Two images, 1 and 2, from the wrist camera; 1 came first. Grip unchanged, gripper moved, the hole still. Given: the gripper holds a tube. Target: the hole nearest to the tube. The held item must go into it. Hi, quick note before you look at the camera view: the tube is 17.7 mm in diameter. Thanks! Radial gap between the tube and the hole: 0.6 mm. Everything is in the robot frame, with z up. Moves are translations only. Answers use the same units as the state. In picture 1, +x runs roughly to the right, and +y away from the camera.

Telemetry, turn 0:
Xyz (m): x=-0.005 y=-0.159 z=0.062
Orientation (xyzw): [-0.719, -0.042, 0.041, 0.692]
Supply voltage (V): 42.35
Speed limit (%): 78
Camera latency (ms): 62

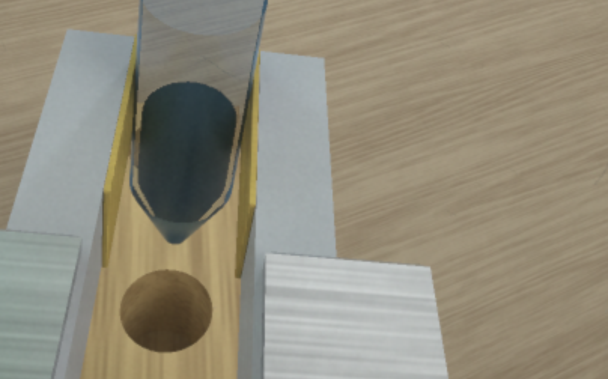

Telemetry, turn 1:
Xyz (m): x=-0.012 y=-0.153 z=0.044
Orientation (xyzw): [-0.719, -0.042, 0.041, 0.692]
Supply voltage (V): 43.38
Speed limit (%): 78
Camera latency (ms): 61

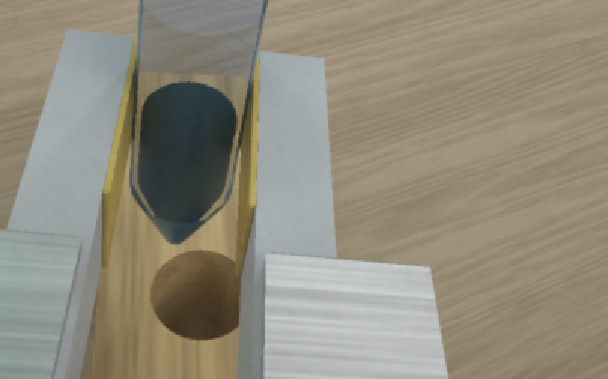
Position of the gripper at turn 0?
x=-0.005 y=-0.159 z=0.062

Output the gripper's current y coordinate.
-0.153 m

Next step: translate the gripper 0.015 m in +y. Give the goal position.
x=-0.012 y=-0.138 z=0.044
